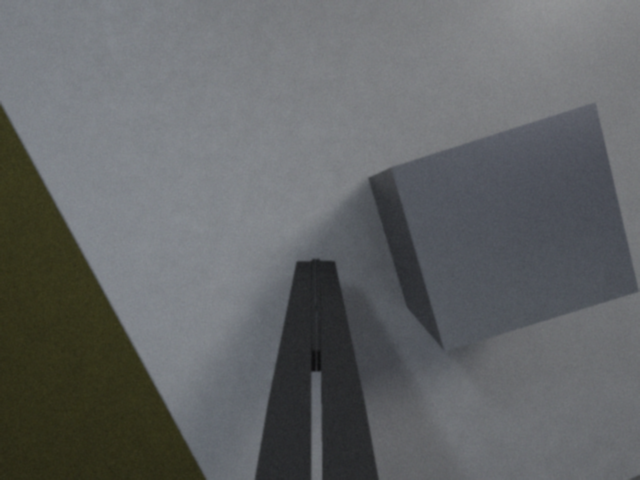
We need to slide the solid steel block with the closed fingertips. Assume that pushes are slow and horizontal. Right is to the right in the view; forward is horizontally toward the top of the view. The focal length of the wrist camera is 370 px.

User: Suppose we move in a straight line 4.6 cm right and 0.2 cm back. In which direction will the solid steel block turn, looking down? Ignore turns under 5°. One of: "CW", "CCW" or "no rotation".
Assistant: CCW
